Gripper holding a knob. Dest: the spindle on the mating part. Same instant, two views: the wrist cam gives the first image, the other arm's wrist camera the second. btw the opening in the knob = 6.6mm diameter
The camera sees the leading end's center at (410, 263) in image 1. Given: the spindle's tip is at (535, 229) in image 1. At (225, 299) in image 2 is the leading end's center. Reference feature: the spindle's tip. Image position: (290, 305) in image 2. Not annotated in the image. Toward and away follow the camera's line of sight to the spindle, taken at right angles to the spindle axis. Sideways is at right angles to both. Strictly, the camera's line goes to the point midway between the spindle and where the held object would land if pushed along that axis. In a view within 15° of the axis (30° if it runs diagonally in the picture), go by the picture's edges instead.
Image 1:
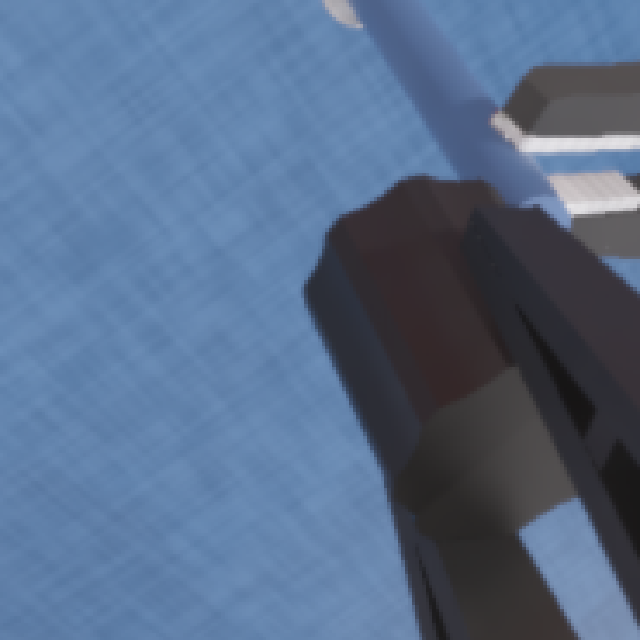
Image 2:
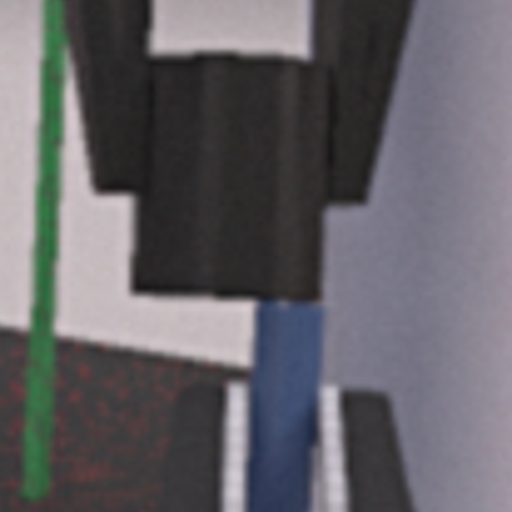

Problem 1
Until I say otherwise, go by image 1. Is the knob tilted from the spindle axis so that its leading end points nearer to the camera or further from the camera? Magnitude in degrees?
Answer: nearer, 4.7°

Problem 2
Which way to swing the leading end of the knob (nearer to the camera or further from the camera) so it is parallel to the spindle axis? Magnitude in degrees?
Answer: further, 4.7°

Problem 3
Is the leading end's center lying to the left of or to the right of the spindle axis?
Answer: left

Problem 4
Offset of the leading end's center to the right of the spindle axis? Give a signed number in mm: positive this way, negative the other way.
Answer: -10
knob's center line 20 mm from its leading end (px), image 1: (506, 440)
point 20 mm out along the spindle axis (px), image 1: (635, 385)
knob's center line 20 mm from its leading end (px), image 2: (233, 80)
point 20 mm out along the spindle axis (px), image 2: (308, 76)
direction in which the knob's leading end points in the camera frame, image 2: [-0.04, 1.00, 0.01]
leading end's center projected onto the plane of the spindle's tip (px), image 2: (224, 308)
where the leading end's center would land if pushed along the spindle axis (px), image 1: (407, 257)

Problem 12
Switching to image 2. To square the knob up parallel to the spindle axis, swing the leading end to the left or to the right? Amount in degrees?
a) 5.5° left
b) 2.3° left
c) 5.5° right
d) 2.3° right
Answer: b

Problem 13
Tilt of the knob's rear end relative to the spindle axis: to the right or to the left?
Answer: left
